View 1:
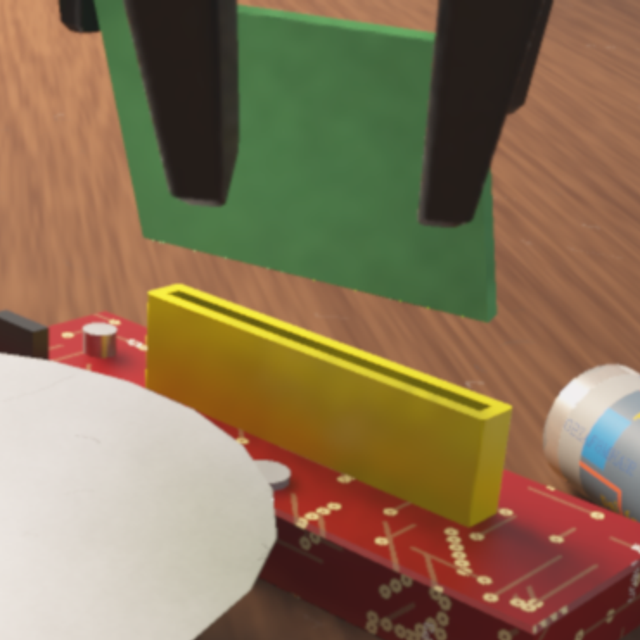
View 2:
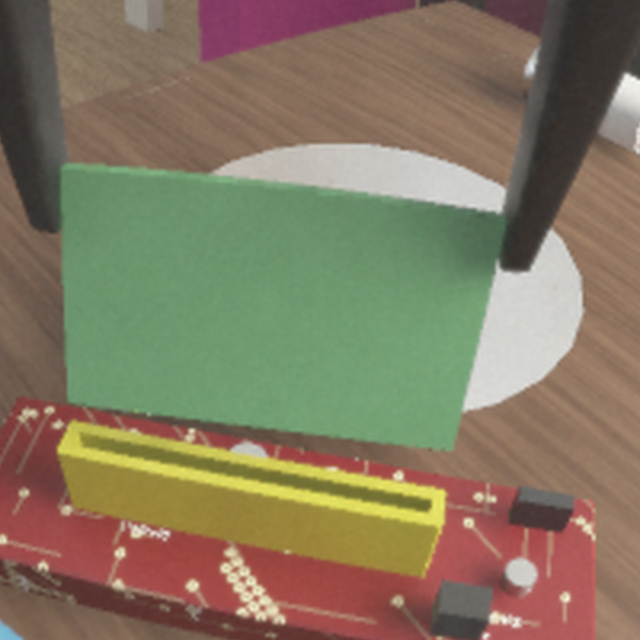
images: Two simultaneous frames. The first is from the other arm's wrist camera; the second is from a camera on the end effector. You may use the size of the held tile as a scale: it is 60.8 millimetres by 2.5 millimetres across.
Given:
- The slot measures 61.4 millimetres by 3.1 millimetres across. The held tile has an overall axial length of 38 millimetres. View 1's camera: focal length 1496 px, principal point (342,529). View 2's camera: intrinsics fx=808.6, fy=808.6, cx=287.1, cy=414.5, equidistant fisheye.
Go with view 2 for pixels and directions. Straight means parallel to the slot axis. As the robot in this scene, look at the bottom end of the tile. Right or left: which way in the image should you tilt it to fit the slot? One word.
right

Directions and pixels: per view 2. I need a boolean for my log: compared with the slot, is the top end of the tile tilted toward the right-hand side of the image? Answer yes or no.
yes

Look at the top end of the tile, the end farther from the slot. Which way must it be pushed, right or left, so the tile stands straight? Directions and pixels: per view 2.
Left

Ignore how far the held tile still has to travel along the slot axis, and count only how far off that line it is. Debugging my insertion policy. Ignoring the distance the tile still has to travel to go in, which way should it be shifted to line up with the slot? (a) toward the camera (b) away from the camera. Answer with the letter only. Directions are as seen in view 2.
a

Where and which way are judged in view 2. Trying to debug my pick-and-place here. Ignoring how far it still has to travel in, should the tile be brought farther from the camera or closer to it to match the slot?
Closer

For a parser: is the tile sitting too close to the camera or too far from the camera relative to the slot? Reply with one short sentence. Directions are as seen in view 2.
It is too far from the camera.

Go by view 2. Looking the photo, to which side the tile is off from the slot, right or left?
Right

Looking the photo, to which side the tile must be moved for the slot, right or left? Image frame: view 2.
Left

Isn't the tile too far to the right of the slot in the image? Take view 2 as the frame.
Yes

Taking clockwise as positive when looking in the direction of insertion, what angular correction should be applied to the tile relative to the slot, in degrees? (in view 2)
6°

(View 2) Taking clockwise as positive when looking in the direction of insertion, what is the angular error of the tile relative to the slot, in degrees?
-6°

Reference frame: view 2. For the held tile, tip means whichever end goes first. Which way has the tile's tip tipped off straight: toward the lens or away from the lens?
Toward the lens, by 15°.

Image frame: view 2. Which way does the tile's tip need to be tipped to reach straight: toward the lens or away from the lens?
Away from the lens, by 15°.

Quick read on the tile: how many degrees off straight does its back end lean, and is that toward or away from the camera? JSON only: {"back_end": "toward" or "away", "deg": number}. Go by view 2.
{"back_end": "away", "deg": 15}
